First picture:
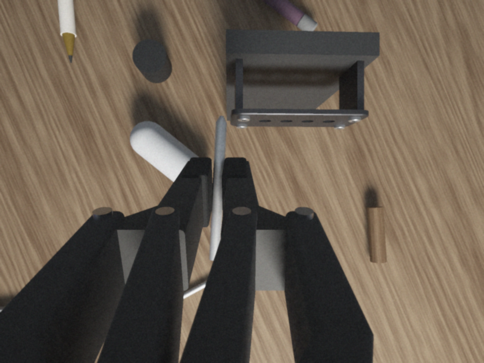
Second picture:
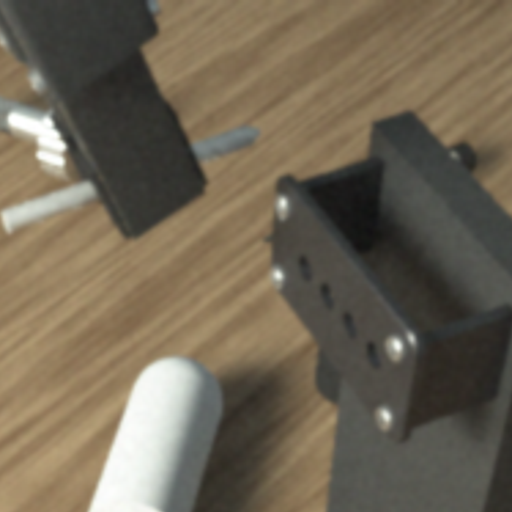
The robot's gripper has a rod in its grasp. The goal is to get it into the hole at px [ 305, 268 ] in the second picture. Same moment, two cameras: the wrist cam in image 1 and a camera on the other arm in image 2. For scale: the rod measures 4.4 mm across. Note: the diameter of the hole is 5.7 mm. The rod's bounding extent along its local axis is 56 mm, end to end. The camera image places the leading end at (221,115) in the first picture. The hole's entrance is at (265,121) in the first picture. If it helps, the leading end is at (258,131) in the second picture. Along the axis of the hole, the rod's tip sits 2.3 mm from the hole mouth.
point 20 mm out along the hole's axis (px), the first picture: (265,165)
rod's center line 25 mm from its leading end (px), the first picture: (218,180)
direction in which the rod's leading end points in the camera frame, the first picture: [0.06, -1.00, -0.08]
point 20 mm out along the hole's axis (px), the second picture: (220,297)
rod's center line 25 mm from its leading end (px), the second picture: (147,171)
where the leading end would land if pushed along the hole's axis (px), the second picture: (268,128)
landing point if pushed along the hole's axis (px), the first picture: (221,110)
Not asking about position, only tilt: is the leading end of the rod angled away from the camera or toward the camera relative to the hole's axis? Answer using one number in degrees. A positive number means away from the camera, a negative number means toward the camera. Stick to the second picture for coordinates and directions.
-5
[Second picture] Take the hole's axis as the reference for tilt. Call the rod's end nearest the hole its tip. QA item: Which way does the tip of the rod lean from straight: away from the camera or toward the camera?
The tip leans 5° toward the camera.
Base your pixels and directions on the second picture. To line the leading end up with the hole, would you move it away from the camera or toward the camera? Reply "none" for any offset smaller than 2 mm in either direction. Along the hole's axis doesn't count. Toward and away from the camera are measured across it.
none
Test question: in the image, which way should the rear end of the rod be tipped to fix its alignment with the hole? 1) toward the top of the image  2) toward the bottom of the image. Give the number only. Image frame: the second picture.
1
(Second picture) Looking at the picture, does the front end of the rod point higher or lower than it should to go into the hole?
higher
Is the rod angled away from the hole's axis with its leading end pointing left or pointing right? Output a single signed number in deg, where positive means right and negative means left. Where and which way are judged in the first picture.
3
